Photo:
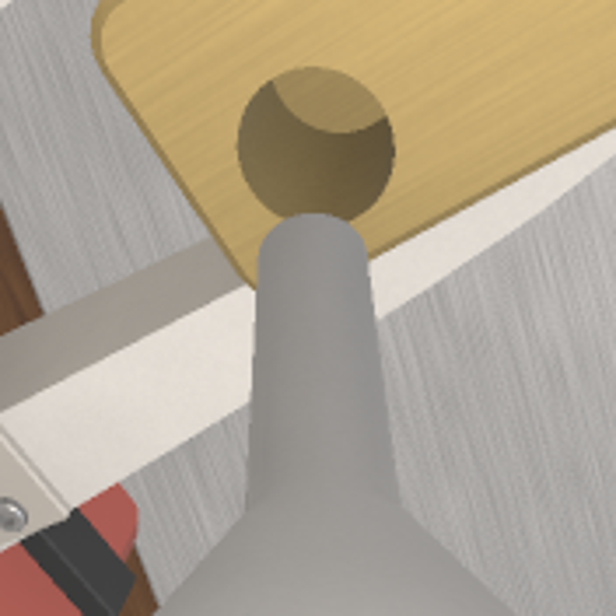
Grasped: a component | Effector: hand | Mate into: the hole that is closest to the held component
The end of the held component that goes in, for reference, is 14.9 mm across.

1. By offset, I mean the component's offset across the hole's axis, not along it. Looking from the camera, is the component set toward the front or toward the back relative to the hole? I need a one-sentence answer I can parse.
It is set toward the back.

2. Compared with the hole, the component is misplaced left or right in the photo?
Right

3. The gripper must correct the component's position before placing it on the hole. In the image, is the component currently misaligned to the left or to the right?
To the right

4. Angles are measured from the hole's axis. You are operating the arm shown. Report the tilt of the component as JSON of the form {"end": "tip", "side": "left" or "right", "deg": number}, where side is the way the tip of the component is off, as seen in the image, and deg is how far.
{"end": "tip", "side": "left", "deg": 10}

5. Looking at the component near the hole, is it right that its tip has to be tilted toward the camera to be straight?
No

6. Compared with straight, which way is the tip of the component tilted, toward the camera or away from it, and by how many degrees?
Toward the camera, 11°
